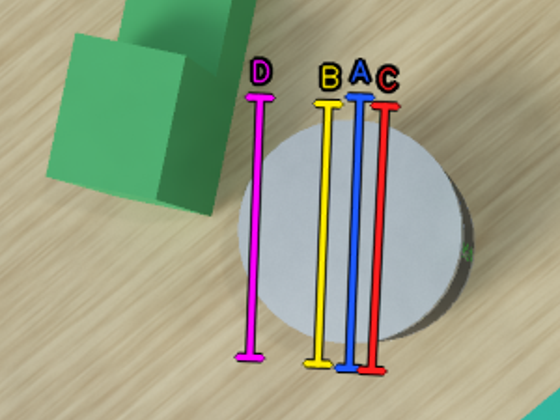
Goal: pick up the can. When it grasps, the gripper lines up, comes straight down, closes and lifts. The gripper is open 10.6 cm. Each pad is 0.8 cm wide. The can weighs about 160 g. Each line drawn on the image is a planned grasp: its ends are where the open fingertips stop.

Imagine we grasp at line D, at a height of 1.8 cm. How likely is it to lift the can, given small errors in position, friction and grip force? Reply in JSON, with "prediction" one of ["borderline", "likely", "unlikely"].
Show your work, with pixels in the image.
Open fingertips: (249, 357) and (260, 97)
Way in: clear.
The fingers overlap it by 1.7 cm from their tips.
They only catch its edge, so the first finger pushes it aside.
Answer: {"prediction": "unlikely"}
